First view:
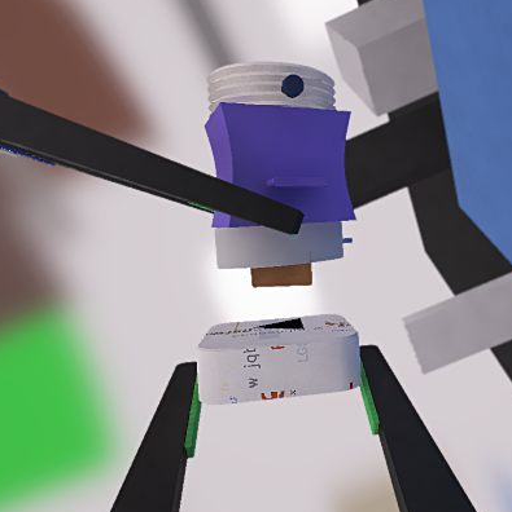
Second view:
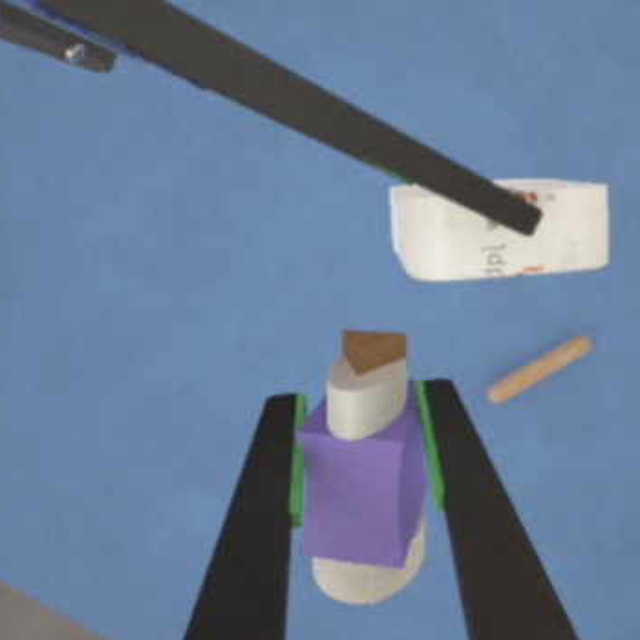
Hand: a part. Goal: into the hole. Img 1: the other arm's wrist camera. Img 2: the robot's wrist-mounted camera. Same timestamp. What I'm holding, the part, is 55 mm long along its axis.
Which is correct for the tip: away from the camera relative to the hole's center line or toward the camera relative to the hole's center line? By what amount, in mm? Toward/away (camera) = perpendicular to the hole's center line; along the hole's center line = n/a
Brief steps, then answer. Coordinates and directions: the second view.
The second view: tip at (369, 336), hole at (509, 250)
The first view: tip at (285, 284), hole at (285, 324)
Let g be the gap along the axis, d the offset away from the second view's camera, and s the offset to the right in the second view
s ≈ -34.3 mm
In the second view it looks 19.4 mm out along the axis: 0.99 g - 0.17 d - 0.02 s = 19.4
In the first view it looks 0.6 mm across the axis (right is positive): 0.99 d - 0.17 s = 0.6
Solving: g = 18.0 mm, d = -5.3 mm
So: toward, 5.3 mm
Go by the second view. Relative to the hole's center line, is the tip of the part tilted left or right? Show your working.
Tip at (369, 336)
50 mm back along its center line: (369, 534)
If it were straight, that would be at (381, 533)
The difference has a component of 11.1 px left
At about 4.05 px/mm, that's 11.1 / 4.05 = 2.7 mm
Its back end leans asin(2.7 / 50) = 3° that way, so its tip points right
So: right
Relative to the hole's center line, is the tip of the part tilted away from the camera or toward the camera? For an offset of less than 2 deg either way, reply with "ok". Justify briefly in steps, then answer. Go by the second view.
Tip at (369, 336)
50 mm back along its center line: (369, 534)
If it were straight, that would be at (381, 533)
The difference has a component of 1.0 px toward the camera
At about 2.7 px/mm, that's 1.0 / 2.7 = 0.4 mm
Its back end leans asin(0.4 / 50) = 0° that way
So: ok
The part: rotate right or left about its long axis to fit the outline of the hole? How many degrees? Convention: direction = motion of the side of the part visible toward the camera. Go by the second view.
right, 18 deg
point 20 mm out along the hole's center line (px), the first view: (282, 269)
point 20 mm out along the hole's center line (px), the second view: (511, 331)
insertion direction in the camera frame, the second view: [-0.05, -0.99, -0.11]
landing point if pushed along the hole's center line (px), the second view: (364, 261)
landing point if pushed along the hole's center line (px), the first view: (289, 349)
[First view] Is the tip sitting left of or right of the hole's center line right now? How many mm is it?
right, 0.7 mm
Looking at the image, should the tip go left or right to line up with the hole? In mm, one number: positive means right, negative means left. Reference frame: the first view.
-0.7
